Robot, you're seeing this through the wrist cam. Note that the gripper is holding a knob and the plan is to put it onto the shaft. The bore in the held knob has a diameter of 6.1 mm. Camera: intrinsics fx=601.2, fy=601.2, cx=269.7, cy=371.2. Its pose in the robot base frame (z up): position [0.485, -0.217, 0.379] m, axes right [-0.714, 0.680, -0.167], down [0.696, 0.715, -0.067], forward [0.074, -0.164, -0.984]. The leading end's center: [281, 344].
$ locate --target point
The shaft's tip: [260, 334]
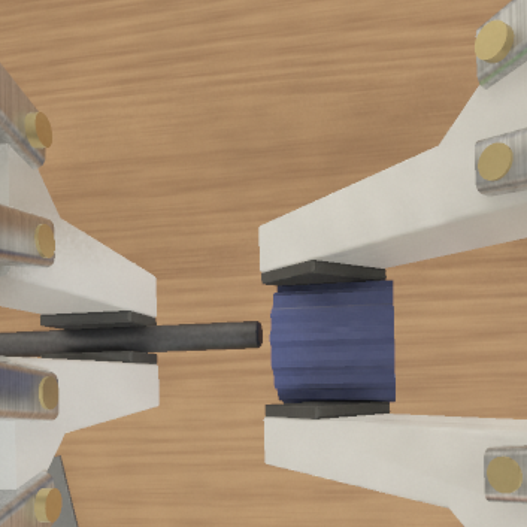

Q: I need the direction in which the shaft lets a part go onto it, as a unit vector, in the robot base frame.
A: [0.74, -0.68, 0.00]
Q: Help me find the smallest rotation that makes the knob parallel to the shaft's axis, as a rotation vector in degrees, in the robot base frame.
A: [-1, -2, 1]
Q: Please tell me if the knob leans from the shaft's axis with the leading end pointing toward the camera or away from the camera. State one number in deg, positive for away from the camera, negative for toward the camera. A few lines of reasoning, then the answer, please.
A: If it were straight, the knob would be seen about 81° from end-on
It's seen about 79° from end-on
Its tail end leans 81 - 79 = 2° toward the camera, so its leading end points away from the camera
Final answer: +2
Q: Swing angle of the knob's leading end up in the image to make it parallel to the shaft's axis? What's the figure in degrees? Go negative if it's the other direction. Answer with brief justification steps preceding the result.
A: Leading end at [281, 344]
20 mm back along its center line: [380, 341]
If it were straight, that would be at [380, 340]
The difference has a component of 0.7 px down in the image
At about 5.01 px/mm, that's 0.7 / 5.01 = 0.1 mm
Its tail end leans asin(0.1 / 20) = 0° that way
Final answer: 0
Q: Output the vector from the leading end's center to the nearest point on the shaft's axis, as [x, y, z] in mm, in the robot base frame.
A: [-1.5, -1.7, 0.2]
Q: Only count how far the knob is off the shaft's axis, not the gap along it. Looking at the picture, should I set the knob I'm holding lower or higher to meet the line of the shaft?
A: higher
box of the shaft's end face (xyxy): [258, 323, 262, 345]
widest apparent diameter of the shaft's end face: 23 px
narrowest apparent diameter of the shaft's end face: 4 px
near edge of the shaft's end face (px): [258, 334]
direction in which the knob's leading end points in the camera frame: [-0.98, 0.02, 0.20]
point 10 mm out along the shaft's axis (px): [308, 332]
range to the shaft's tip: 12.5 cm
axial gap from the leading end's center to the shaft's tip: 4.3 mm
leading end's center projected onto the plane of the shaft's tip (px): [261, 345]
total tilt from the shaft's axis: 2°
